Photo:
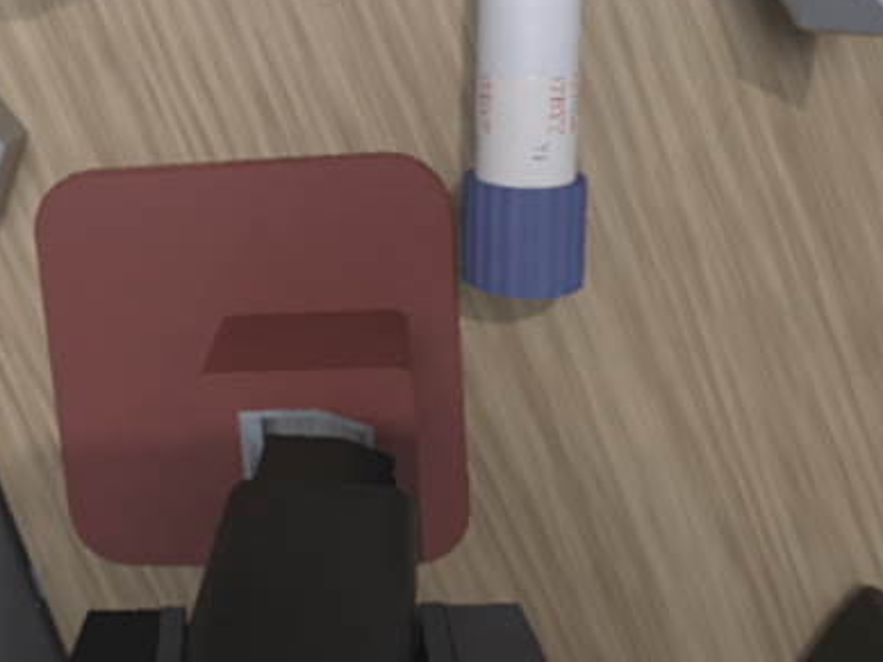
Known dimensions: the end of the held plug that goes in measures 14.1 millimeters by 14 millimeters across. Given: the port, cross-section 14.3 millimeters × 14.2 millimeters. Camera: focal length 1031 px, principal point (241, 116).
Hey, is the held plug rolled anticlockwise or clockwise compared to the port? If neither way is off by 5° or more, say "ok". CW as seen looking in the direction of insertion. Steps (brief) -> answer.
Across its tip, its midline runs from (269, 488) to (395, 495)
Matched to the port, that would run from (269, 491) to (395, 493)
So it's rolled about 3° clockwise
=> ok

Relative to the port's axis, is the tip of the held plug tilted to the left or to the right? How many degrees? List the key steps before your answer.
Tip at (331, 492)
20 mm back along its center line: (313, 619)
If it were straight, that would be at (322, 607)
The difference has a component of 7.3 px to the left
At about 11.01 px/mm, that's 7.3 / 11.01 = 0.7 mm
Its tail end leans asin(0.7 / 20) = 2° that way, so its tip points to the right
=> Right, 2°

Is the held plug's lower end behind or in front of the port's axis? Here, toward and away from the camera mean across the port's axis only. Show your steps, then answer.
Tip at (331, 492), port at (309, 472)
Gap along the axis ≈ 10.2 mm
Pushed straight in, it lands at (335, 447)
Its miss has a component of 28.0 px toward the viewer
Scale that way ≈ 7.66 px/mm
Offset = 28.0 / 7.66 = 3.7 mm
=> In front

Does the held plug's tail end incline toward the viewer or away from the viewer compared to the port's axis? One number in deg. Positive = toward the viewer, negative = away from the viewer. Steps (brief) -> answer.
Tip at (331, 492)
20 mm back along its center line: (313, 619)
If it were straight, that would be at (322, 607)
The difference has a component of 13.6 px away from the viewer
At about 9.77 px/mm, that's 13.6 / 9.77 = 1.4 mm
Its tail end leans asin(1.4 / 20) = 4° that way, so its tip points toward the viewer
=> -4
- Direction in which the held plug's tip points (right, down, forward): [0.17, -0.24, 0.96]
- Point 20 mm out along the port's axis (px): (296, 571)
